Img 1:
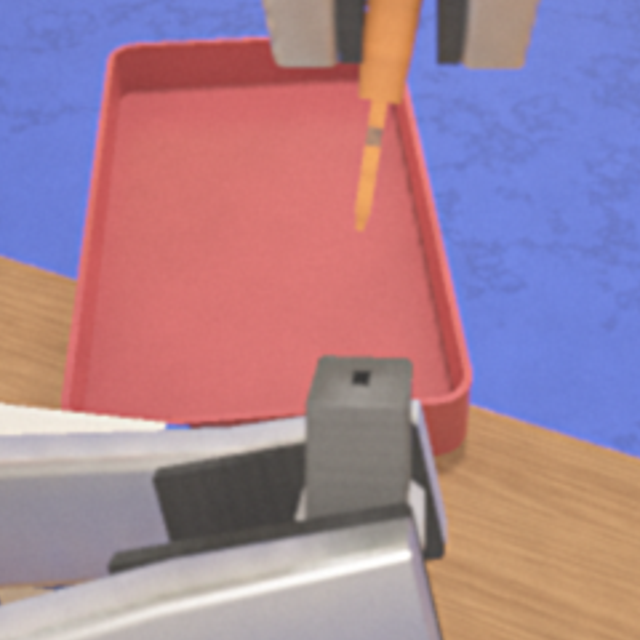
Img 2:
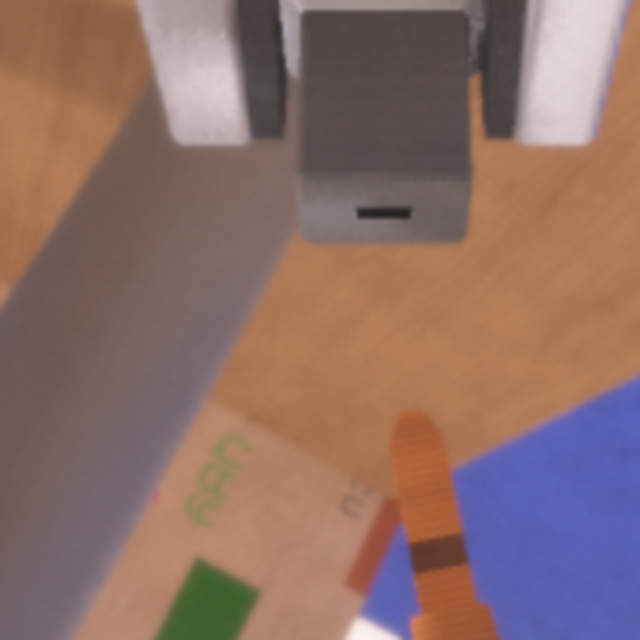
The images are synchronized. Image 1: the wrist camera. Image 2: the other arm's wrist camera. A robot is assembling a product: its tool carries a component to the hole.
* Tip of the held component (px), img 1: (359, 229)
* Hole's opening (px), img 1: (361, 377)
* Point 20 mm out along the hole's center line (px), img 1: (363, 182)
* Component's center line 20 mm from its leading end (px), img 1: (390, 27)
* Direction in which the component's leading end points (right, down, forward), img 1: [-0.15, 0.99, 0.02]
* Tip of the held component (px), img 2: (410, 411)
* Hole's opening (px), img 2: (384, 213)
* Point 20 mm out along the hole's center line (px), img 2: (384, 491)
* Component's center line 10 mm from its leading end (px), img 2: (440, 567)
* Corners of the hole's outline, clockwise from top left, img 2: (356, 207), (411, 207), (411, 219), (356, 219)
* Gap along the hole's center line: 0.0148 m
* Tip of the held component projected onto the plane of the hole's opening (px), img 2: (408, 210)
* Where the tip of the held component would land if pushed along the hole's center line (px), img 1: (358, 371)
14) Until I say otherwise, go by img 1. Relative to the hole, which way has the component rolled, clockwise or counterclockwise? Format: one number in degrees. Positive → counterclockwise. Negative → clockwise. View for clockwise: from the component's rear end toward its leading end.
2
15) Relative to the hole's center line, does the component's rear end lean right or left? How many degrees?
Right, 8°
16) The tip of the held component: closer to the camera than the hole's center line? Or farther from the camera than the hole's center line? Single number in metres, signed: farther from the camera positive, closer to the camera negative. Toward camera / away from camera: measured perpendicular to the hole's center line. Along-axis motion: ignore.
0.0017
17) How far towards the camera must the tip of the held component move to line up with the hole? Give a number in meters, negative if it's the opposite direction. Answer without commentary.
0.0017
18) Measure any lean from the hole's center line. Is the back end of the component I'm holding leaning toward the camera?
No.
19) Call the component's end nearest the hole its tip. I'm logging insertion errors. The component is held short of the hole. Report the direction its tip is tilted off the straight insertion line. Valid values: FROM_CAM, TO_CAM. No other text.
TO_CAM
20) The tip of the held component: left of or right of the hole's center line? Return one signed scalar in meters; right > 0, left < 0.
-0.0003
